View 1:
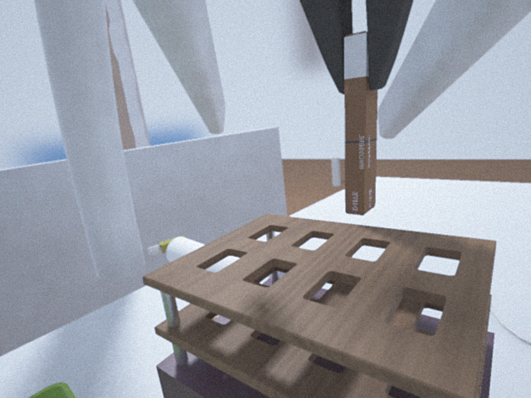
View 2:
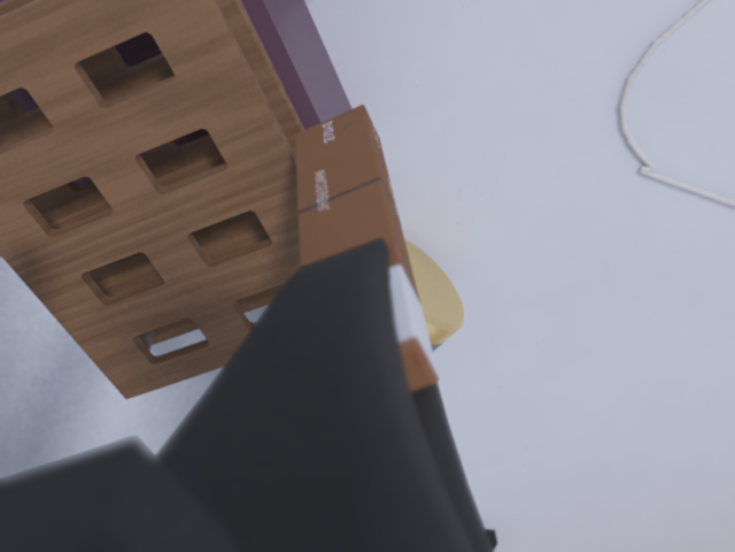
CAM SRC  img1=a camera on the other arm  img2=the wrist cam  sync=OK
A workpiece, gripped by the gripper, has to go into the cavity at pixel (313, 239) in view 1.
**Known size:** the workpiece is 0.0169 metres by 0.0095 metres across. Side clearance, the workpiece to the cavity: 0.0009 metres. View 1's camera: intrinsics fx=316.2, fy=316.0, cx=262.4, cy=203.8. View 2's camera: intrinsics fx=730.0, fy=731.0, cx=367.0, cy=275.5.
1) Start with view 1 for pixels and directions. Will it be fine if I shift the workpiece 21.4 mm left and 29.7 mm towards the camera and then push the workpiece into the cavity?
No. Swing the workpiece's back end 2° left, pivoting on its leading end. Then make that move, and guide it straight in.
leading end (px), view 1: (360, 210)
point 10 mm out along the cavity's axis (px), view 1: (311, 217)
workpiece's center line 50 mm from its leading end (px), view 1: (361, 104)
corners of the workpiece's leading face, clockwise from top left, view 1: (346, 214), (357, 206), (374, 207), (363, 216)
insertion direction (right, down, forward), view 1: [0.11, 0.96, 0.26]
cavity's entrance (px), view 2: (181, 162)
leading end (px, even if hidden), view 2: (337, 135)
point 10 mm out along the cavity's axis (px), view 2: (174, 183)
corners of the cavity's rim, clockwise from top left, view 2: (133, 156), (205, 126), (229, 168), (159, 195)
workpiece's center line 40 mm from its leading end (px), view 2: (351, 233)
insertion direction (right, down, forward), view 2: [-0.05, -0.60, 0.80]
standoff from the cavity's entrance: 2.3 mm
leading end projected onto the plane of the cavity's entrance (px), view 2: (337, 130)
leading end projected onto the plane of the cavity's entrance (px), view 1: (360, 215)
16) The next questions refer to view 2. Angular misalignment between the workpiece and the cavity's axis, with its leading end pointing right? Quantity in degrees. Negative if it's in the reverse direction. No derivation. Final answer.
-3
